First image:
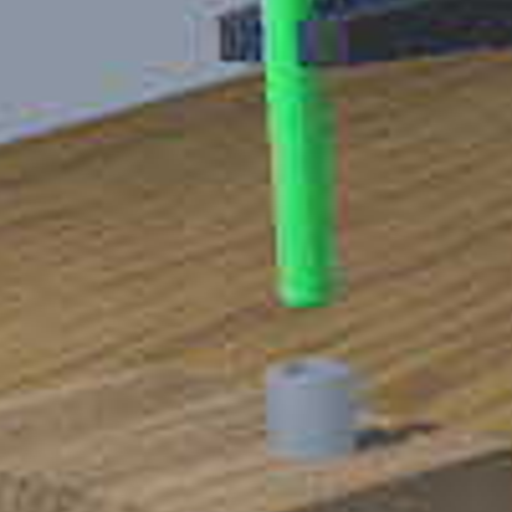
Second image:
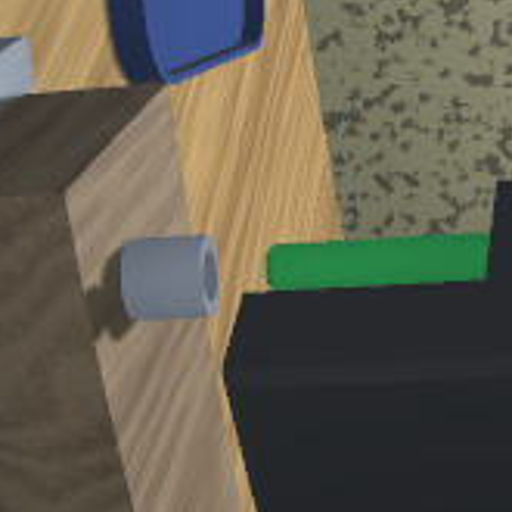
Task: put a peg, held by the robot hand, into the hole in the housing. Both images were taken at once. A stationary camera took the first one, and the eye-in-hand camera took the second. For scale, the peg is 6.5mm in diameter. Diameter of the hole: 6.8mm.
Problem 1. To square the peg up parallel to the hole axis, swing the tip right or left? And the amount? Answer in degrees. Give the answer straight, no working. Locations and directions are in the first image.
0°
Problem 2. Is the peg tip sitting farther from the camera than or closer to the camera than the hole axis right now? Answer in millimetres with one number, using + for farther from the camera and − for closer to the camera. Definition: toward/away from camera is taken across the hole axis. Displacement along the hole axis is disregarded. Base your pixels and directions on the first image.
0
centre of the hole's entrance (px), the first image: (307, 368)
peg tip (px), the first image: (306, 306)
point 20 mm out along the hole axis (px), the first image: (297, 213)
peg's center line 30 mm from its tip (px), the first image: (291, 69)
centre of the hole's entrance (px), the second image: (210, 275)
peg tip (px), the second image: (268, 268)
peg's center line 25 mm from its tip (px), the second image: (456, 258)
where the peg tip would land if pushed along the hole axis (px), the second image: (209, 271)
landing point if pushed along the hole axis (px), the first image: (310, 369)
